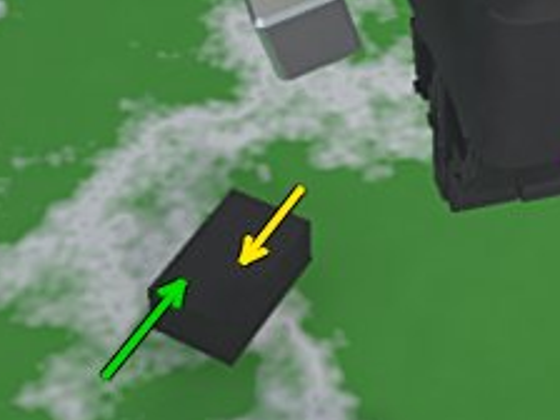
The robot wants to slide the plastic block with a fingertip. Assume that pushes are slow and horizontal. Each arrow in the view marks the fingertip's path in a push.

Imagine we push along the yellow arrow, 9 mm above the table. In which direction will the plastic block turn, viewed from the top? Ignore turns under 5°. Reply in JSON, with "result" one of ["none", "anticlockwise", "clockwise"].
{"result": "none"}
